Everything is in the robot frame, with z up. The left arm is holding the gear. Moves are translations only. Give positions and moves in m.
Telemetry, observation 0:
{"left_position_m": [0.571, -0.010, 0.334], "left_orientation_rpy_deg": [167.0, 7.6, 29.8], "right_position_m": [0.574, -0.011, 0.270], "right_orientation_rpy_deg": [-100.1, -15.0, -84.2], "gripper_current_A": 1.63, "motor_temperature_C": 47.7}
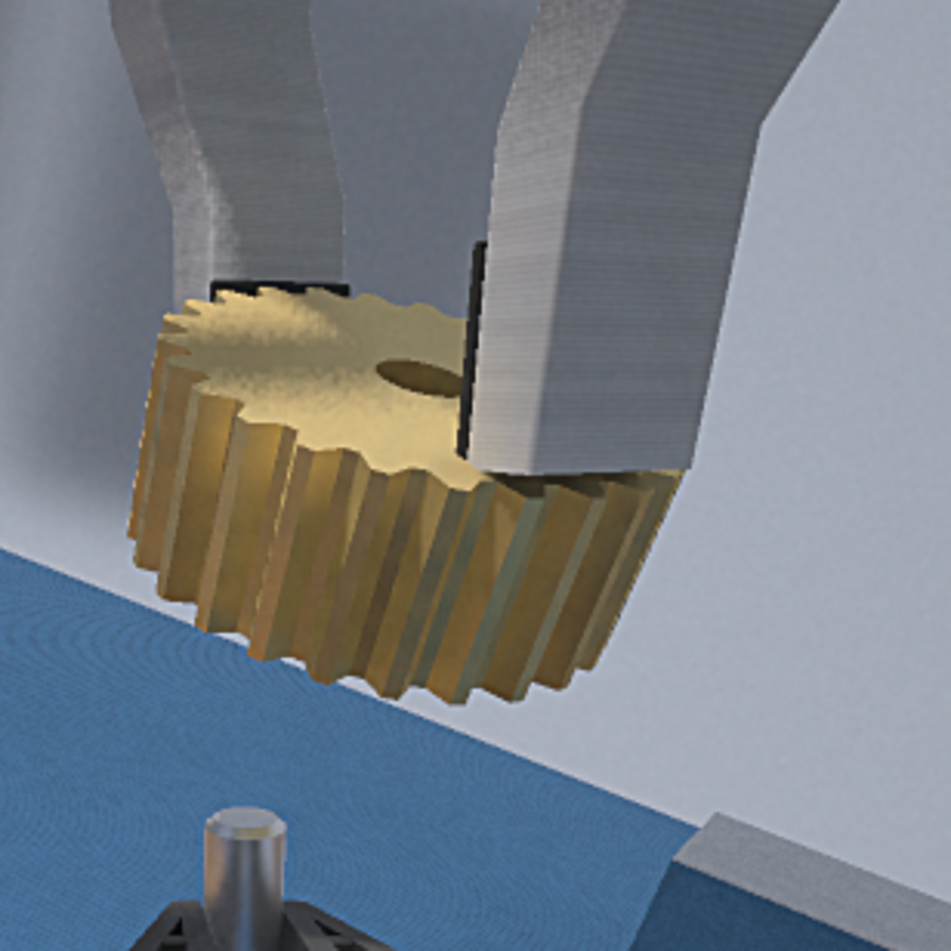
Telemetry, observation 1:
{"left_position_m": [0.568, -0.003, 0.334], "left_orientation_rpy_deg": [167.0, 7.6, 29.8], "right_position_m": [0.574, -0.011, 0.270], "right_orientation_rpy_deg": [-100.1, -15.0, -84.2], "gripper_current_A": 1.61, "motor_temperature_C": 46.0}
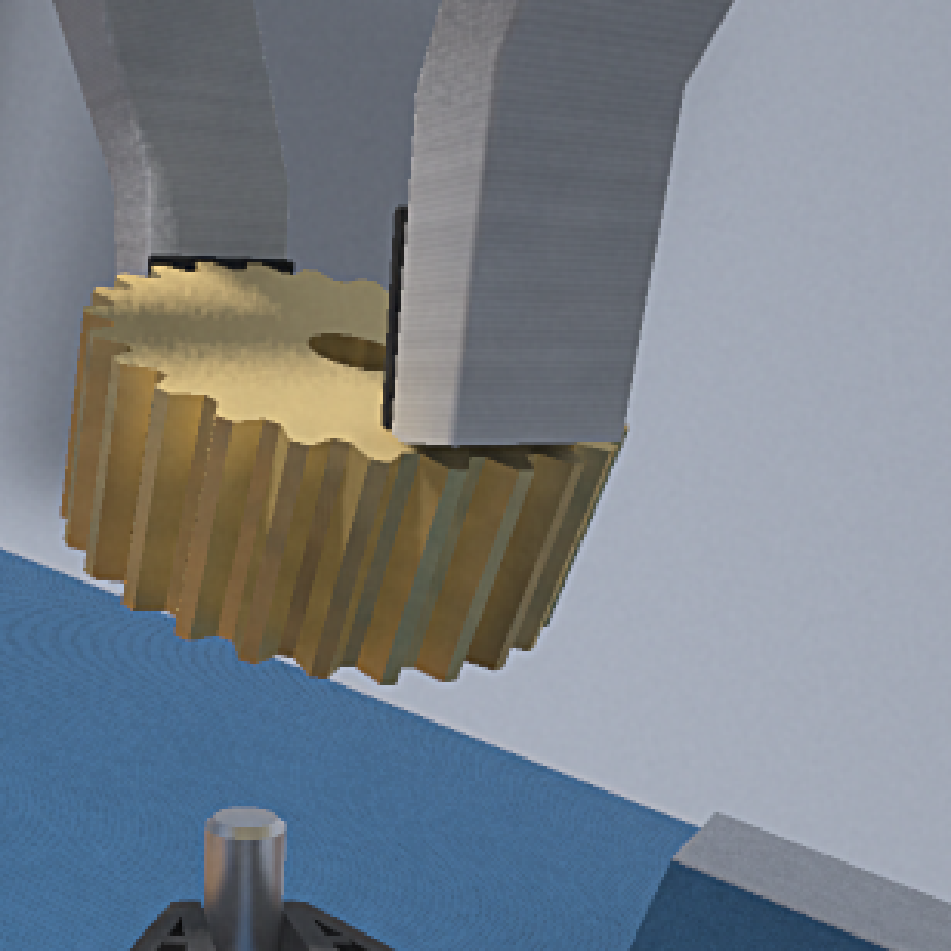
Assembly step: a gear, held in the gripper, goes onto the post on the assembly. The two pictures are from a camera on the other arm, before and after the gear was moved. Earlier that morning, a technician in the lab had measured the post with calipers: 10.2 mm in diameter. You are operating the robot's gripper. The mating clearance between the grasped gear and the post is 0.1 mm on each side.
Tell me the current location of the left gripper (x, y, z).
[0.568, -0.003, 0.334]

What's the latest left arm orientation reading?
[167.0, 7.6, 29.8]

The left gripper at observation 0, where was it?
[0.571, -0.010, 0.334]

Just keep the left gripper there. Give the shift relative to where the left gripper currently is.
[0.000, 0.000, 0.000]
